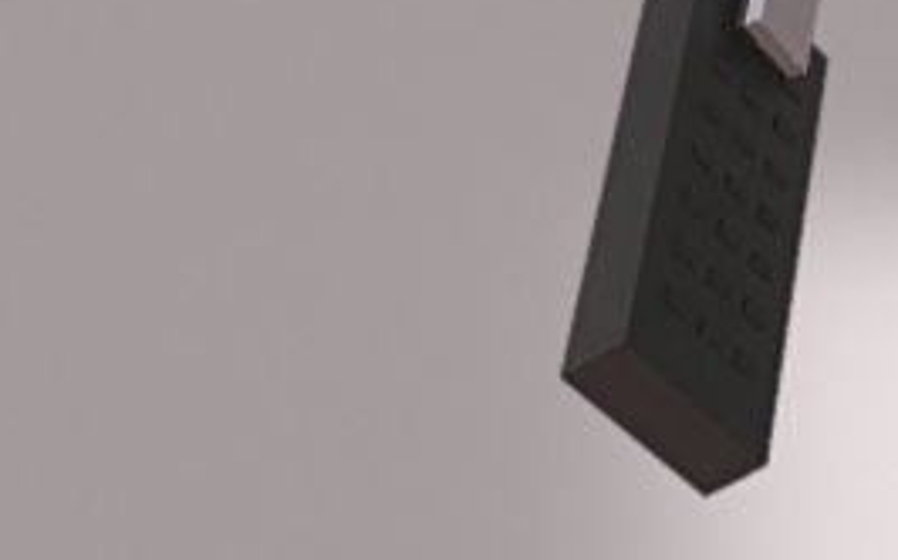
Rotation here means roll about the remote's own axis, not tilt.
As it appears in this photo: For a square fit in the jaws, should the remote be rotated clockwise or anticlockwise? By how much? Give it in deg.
clockwise, 6°

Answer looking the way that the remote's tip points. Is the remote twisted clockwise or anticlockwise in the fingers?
clockwise
